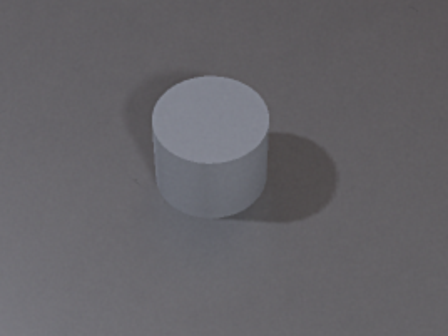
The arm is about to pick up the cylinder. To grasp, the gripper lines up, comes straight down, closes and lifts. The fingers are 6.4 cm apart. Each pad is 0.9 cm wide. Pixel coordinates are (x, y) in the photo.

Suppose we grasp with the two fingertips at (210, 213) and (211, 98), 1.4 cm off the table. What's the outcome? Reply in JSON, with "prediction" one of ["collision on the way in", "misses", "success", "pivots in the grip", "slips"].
{"prediction": "success"}
